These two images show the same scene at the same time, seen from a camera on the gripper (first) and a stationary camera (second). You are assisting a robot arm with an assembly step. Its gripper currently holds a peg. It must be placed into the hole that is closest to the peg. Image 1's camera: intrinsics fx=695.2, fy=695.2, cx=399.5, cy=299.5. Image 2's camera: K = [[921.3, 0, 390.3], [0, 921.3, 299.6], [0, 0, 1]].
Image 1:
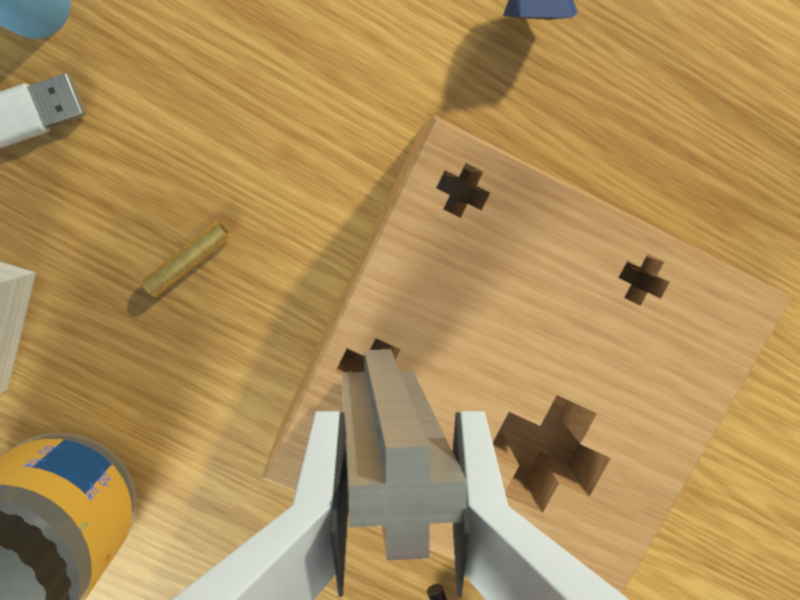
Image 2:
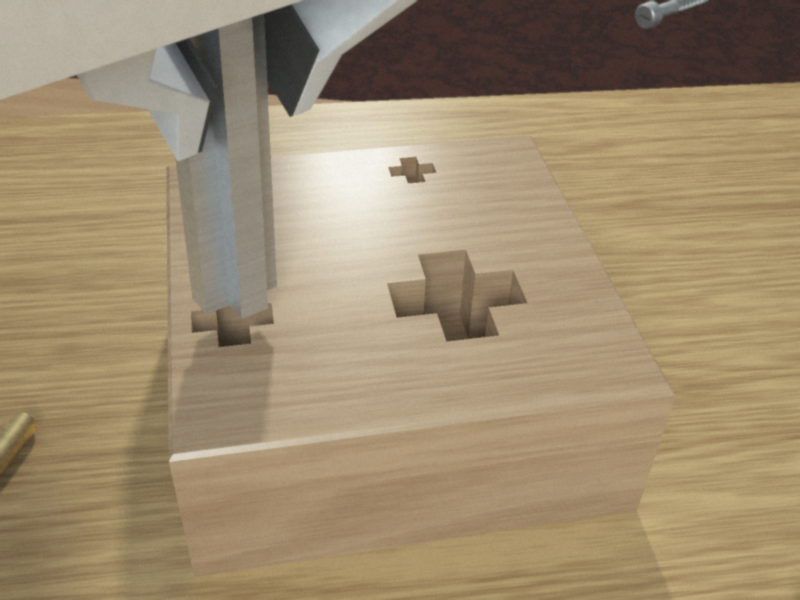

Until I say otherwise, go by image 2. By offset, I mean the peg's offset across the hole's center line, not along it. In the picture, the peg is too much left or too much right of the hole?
Too much right
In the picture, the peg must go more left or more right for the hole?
More left
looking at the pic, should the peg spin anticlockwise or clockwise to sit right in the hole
clockwise
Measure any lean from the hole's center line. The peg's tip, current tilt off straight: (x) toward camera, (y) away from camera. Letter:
x
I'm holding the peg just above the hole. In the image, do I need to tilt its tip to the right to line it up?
Yes
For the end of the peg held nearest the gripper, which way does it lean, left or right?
right
